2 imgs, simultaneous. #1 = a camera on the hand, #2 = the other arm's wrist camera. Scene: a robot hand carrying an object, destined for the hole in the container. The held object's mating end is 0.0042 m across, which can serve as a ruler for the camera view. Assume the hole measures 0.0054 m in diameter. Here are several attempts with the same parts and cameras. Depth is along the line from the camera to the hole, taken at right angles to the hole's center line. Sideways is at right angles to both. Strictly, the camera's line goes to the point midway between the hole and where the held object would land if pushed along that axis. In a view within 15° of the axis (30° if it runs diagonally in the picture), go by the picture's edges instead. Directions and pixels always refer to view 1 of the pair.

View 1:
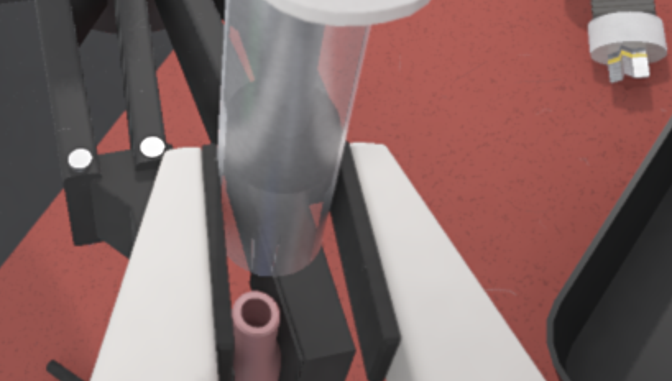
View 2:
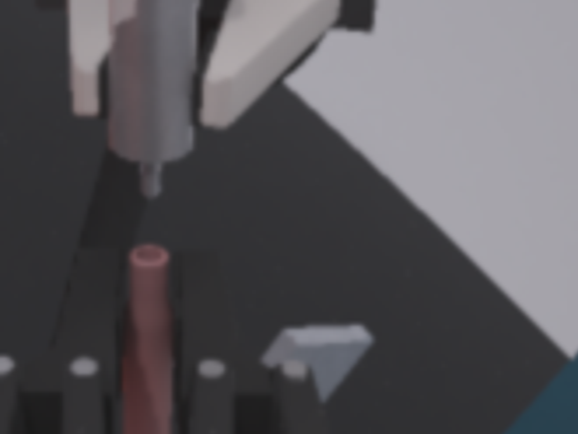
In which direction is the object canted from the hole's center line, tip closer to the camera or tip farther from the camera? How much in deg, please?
0°
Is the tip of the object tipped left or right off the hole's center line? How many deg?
0°
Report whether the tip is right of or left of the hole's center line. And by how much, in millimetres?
0.0 mm
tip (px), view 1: [262, 266]
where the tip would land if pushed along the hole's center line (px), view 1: [256, 312]

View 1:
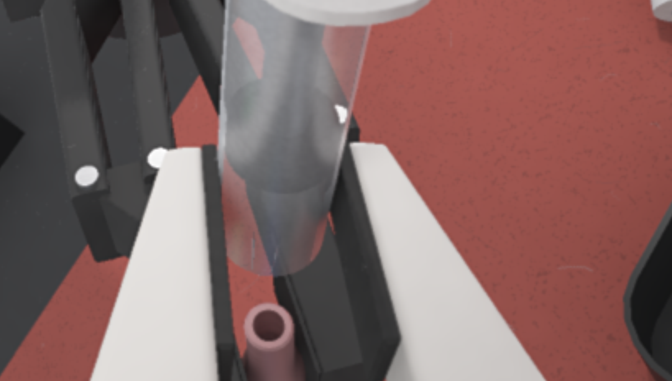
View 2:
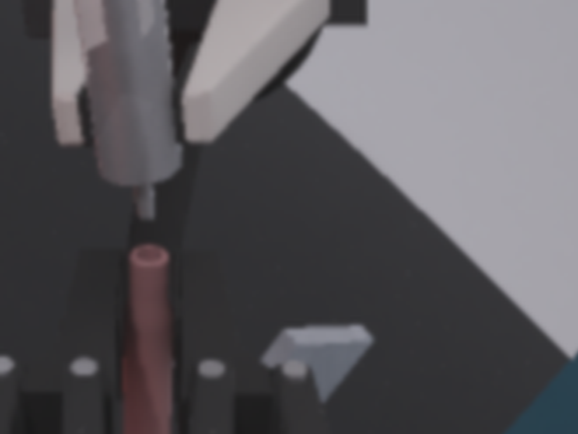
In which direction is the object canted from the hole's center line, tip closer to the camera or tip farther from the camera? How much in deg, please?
1° closer
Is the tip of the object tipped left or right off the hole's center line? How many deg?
7° left
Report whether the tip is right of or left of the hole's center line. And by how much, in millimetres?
0.1 mm left
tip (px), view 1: [262, 266]
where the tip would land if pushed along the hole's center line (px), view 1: [266, 303]

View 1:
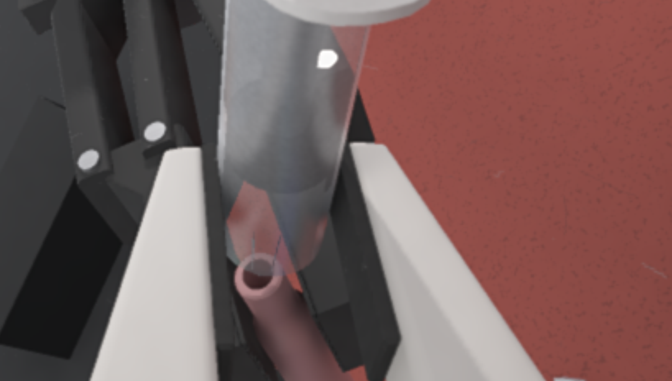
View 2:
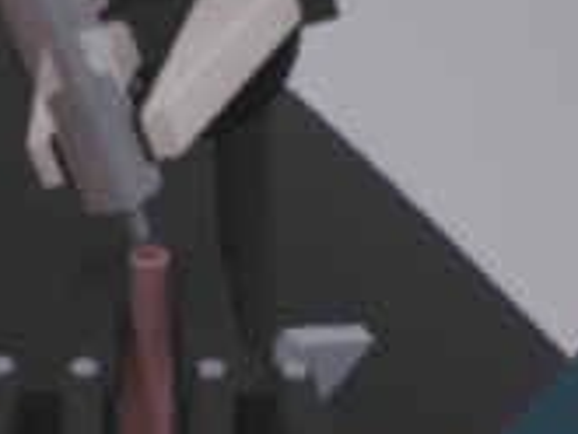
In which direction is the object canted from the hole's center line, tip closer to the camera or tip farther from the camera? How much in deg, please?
9° farther
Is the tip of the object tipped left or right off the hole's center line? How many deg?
19° left
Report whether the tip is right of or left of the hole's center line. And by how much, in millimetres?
1.3 mm right
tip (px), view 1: [262, 266]
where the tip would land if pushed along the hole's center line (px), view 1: [268, 276]
